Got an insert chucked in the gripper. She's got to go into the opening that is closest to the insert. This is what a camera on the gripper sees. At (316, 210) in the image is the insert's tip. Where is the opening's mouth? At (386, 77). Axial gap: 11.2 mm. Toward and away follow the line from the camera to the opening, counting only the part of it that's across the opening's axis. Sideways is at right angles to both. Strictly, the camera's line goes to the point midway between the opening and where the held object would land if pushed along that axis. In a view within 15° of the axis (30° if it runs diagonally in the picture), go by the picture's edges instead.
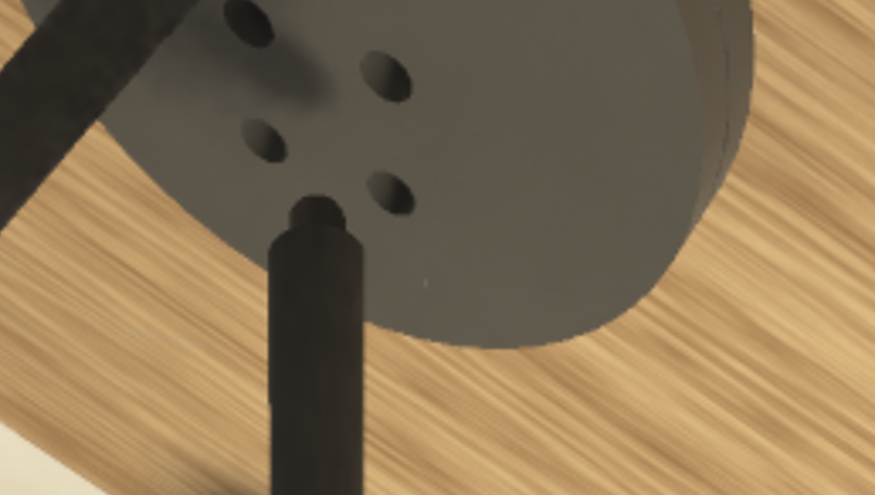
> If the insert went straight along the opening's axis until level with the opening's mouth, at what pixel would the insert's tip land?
(386, 117)
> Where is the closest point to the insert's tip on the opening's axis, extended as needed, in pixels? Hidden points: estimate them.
(314, 171)
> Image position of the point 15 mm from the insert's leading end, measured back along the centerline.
(316, 365)
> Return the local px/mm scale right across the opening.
12.8
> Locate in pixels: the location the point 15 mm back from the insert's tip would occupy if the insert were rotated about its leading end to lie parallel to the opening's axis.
(216, 342)
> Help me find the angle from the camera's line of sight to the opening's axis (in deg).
52
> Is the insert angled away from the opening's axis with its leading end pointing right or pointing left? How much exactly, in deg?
28 degrees left
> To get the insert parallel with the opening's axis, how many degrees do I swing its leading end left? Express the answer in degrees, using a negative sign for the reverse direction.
-28
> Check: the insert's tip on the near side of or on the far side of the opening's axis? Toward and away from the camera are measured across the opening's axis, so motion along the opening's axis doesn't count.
far side
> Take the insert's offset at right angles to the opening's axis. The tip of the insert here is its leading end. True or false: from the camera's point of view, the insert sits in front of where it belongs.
False
